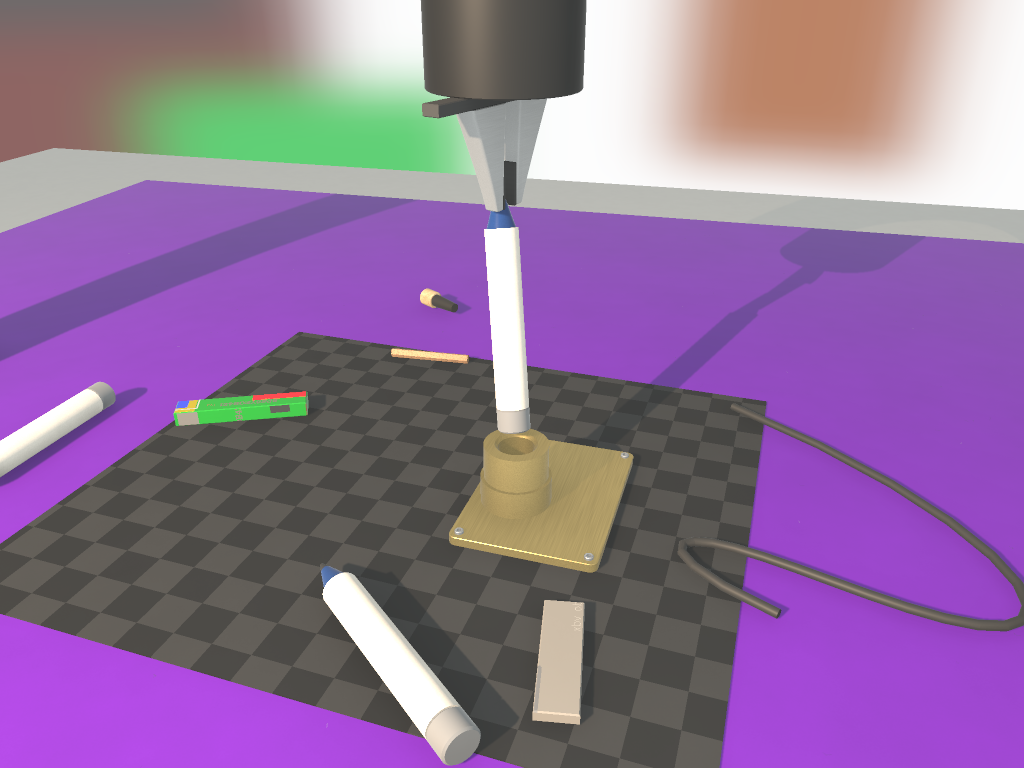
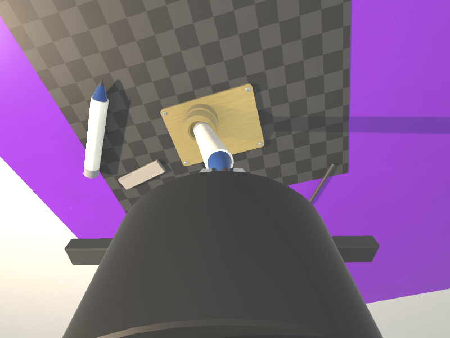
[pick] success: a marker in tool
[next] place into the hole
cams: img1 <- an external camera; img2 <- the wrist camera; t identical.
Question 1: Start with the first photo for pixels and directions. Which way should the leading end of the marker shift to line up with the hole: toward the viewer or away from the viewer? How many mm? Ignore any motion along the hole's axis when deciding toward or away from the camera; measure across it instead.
Toward, 5.6 mm

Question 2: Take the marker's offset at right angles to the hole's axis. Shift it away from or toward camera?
Toward

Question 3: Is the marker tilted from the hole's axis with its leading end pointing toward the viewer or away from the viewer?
Toward

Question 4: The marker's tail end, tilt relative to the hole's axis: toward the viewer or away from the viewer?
Away

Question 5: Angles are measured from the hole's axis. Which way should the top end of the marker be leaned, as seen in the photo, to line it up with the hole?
Right

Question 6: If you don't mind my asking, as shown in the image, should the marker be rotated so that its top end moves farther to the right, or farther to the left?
Its top end should move 4° farther to the right.
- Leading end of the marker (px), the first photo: (514, 429)
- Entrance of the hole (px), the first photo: (516, 443)
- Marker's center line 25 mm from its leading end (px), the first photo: (511, 387)
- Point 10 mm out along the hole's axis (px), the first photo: (516, 428)
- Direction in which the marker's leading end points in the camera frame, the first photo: [0.06, 0.98, 0.21]
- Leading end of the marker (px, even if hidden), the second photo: (202, 130)
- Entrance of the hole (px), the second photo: (199, 131)
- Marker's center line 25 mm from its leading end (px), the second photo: (204, 134)
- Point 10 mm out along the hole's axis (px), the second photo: (198, 135)
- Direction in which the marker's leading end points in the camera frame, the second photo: [-0.19, -0.34, 0.92]
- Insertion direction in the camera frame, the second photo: [-0.01, -0.52, 0.85]
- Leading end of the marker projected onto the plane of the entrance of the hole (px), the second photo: (202, 128)
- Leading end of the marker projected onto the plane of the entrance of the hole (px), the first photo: (514, 438)

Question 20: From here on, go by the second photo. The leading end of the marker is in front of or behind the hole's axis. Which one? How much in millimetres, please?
In front, 4.9 mm

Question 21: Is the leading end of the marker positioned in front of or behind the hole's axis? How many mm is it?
In front, 4.9 mm
